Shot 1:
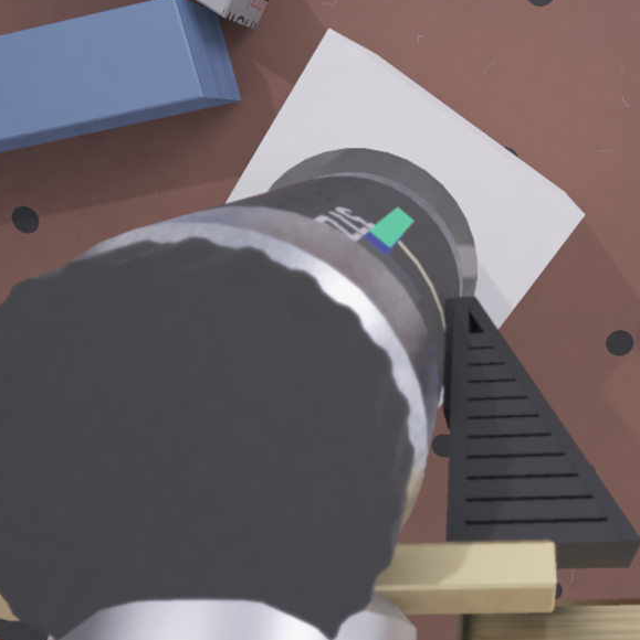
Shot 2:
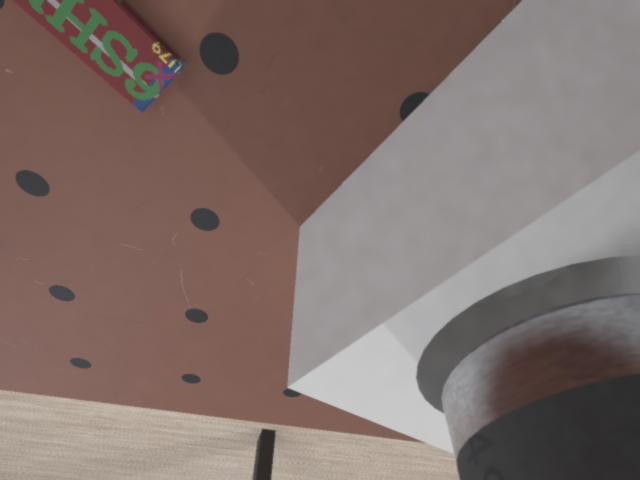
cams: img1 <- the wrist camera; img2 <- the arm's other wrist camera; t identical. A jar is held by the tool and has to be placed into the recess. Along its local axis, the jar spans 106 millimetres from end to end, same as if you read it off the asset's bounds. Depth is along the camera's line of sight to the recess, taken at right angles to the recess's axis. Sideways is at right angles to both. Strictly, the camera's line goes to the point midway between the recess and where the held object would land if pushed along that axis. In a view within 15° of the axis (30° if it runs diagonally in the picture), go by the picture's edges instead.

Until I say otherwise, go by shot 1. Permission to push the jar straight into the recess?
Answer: Yes. It's lined up and straight, so slide it straight in.
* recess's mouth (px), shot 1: x=361, y=267
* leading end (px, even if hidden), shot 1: x=358, y=277
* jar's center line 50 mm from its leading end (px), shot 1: x=306, y=335
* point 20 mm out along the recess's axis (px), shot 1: x=343, y=284
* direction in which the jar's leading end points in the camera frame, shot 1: [0.03, -0.26, 0.96]
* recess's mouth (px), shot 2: x=565, y=363
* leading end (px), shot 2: x=579, y=377
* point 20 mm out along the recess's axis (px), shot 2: x=622, y=466
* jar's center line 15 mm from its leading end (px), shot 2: x=623, y=457
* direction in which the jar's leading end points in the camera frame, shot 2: [0.02, -0.65, 0.76]
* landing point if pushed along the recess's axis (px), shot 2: x=568, y=358
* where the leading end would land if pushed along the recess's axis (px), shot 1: x=362, y=274
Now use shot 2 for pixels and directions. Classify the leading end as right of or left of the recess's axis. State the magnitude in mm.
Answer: right, 1 mm
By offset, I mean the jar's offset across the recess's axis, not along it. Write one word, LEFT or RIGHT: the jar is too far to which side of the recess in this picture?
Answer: RIGHT
